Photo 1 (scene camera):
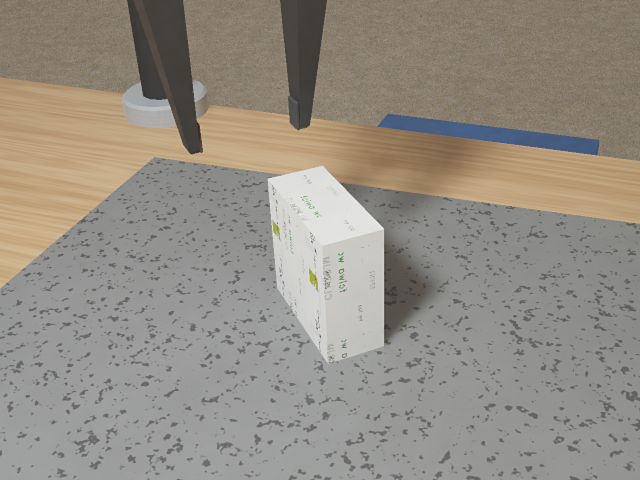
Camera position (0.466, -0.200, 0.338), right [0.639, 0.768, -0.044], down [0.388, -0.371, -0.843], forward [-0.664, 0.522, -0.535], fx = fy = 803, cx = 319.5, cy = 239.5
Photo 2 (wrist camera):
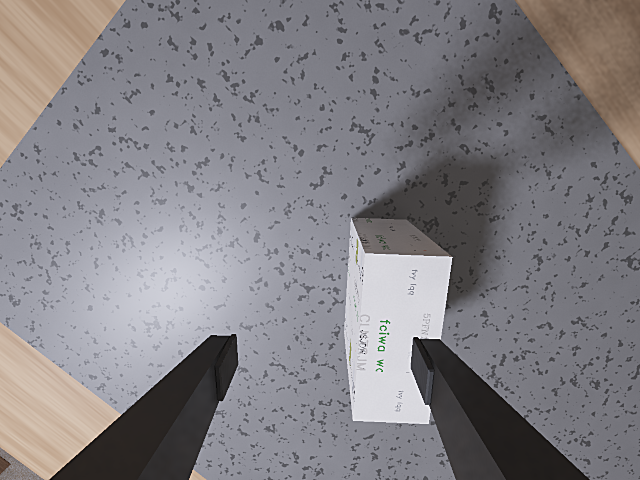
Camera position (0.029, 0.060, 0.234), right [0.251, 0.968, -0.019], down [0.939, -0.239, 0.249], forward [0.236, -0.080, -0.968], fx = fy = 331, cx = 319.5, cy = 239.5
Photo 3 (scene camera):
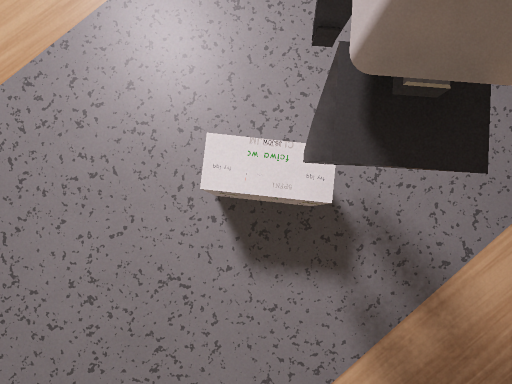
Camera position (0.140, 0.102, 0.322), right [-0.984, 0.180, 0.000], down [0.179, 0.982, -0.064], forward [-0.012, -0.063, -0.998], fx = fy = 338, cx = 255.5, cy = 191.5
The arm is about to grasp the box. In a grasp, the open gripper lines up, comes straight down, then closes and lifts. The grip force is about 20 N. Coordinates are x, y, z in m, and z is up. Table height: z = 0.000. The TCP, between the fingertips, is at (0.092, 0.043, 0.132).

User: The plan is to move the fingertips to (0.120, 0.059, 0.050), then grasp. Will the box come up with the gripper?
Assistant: No
